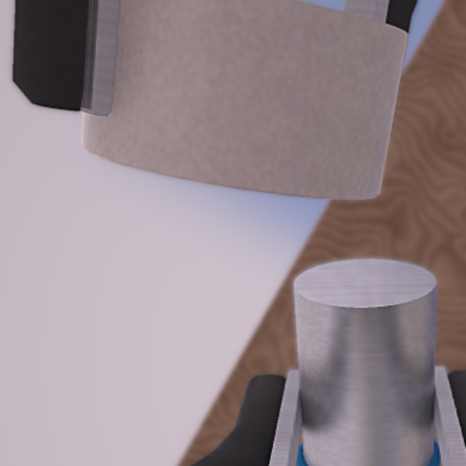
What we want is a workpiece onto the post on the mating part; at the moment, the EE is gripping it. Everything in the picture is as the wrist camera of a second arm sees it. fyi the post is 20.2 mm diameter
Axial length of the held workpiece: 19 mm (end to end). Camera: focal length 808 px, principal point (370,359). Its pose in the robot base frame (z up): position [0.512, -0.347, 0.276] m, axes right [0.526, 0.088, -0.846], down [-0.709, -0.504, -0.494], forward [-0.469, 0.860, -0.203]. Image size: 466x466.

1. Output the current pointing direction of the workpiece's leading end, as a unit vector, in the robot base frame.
[-0.90, -0.22, -0.38]

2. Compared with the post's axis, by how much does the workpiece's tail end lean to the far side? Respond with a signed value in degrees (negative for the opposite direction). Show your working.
If it were straight, the workpiece would be seen about 78° from end-on
It's seen about 84° from end-on
Its tail end leans 84 - 78 = 6° to the far side, so its leading end points to the near side
Final answer: 6

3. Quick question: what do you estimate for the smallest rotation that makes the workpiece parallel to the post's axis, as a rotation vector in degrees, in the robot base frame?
[5, -10, -6]

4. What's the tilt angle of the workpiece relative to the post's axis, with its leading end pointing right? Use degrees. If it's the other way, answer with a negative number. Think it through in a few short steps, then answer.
Leading end at (235,169)
10 mm back along its center line: (245,86)
If it were straight, that would be at (228,85)
The difference has a component of 16.9 px right
At about 8.39 px/mm, that's 16.9 / 8.39 = 2.0 mm
Its tail end leans asin(2.0 / 10) = 12° that way, so its leading end points left
Final answer: -12

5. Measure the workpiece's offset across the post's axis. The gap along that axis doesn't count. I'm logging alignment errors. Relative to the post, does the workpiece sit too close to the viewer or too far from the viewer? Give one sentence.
It sits too close to the viewer.

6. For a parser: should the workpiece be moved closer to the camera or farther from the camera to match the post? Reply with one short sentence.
It should be moved farther from the camera.

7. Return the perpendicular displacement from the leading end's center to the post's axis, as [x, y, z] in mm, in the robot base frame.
[7.7, 7.7, -13.0]
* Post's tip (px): (364,281)
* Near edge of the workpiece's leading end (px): (227,188)
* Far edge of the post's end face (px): (359,258)
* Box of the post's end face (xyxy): [293, 258, 436, 307]
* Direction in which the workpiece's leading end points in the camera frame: [-0.17, 0.94, 0.31]
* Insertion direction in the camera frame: [0.02, 0.90, 0.43]
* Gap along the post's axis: 17.3 mm
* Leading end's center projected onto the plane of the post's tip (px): (247,299)
